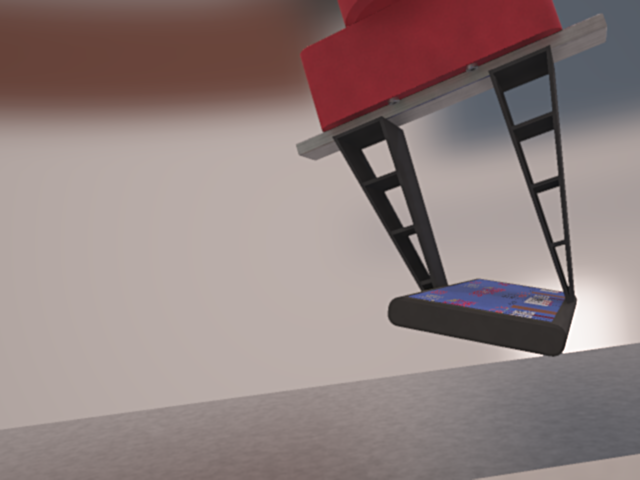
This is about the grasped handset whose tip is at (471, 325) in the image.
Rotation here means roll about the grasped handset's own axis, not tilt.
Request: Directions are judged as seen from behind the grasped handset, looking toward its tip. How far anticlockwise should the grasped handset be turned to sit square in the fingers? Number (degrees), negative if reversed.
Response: -25
